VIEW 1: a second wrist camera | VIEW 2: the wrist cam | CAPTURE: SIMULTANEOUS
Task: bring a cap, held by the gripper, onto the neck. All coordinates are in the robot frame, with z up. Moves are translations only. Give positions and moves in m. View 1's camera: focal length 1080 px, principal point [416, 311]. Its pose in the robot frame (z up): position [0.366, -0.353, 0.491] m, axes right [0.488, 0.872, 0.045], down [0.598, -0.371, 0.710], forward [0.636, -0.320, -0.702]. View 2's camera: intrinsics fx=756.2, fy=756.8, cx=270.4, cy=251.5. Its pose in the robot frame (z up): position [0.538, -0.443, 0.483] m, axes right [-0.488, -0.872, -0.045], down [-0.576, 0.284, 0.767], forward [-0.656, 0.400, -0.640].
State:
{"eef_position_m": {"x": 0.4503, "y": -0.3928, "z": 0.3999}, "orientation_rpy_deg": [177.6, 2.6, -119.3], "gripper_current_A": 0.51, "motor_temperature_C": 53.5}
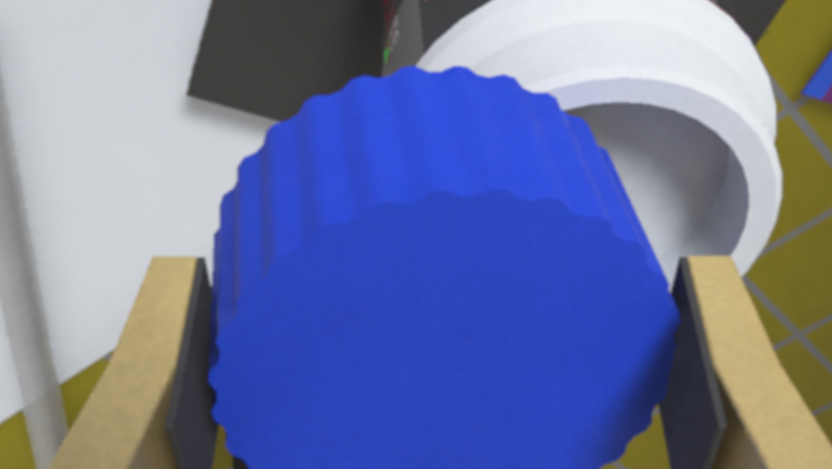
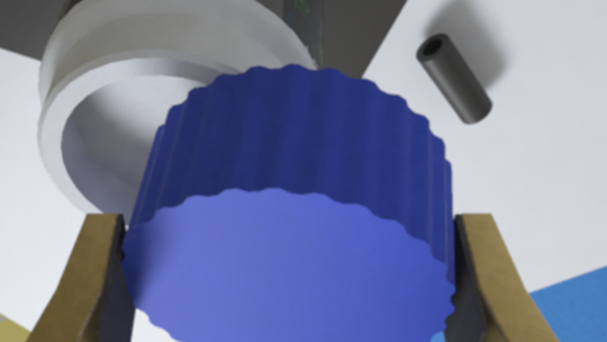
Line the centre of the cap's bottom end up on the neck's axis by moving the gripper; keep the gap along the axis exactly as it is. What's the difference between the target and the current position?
{"x": 0.0115, "y": 0.0208, "z": 0.0000}
